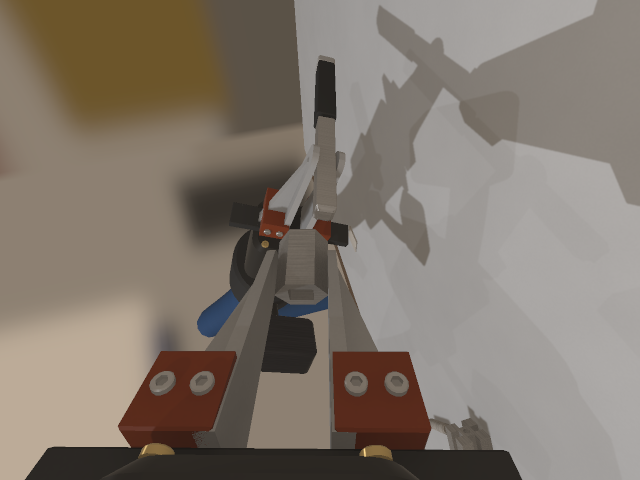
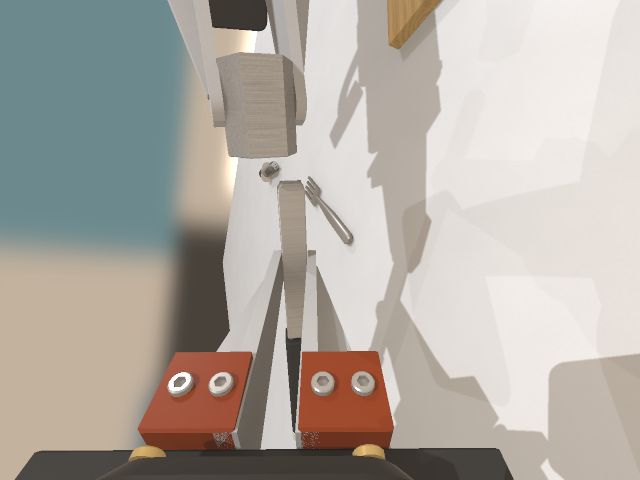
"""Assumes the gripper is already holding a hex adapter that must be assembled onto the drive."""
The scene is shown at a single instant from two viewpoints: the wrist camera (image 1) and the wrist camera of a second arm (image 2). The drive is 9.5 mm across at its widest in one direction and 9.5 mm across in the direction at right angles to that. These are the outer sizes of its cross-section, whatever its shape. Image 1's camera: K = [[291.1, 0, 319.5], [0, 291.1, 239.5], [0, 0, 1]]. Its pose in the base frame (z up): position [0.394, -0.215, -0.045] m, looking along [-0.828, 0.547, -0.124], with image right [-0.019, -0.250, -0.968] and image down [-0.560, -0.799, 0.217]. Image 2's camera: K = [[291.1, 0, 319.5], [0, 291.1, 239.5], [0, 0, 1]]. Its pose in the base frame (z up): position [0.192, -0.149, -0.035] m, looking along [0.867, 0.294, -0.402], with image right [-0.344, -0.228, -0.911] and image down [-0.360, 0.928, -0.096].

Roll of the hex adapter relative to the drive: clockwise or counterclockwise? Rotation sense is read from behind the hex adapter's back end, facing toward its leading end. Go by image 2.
Counterclockwise
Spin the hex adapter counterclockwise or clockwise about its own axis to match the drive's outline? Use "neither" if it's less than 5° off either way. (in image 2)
Clockwise
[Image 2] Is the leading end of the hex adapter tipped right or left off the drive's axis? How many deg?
0°
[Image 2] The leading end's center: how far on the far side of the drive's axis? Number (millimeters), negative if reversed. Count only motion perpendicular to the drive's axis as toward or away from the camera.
-6.7
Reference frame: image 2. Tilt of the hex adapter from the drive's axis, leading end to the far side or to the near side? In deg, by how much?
Near side, 2°
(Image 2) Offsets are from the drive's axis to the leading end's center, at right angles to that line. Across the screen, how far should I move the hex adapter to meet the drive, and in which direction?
8.0 mm to the right
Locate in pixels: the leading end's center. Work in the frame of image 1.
[303, 241]
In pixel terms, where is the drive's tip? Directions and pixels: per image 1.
[324, 215]
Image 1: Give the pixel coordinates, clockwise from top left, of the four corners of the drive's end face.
[317, 209], [335, 211], [330, 222], [314, 219]
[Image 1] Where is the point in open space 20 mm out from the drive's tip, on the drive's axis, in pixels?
[324, 254]
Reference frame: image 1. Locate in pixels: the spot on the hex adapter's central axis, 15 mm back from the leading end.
[302, 271]
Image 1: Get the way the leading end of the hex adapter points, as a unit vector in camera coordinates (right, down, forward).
[0.01, -0.82, 0.57]
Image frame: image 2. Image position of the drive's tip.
[290, 182]
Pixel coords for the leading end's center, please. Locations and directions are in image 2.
[264, 154]
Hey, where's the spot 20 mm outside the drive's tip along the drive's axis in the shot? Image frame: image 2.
[287, 120]
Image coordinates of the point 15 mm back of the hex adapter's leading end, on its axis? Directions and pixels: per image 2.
[259, 101]
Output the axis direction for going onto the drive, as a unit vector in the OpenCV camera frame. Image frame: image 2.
[0.01, 0.92, 0.40]
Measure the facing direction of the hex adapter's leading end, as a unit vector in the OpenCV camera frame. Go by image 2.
[0.02, 0.93, 0.38]
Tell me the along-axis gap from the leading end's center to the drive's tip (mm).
10.4 mm
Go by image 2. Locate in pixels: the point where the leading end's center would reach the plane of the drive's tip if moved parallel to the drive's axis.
[266, 187]
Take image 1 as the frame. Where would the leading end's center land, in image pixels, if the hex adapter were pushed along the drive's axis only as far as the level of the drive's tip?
[304, 222]
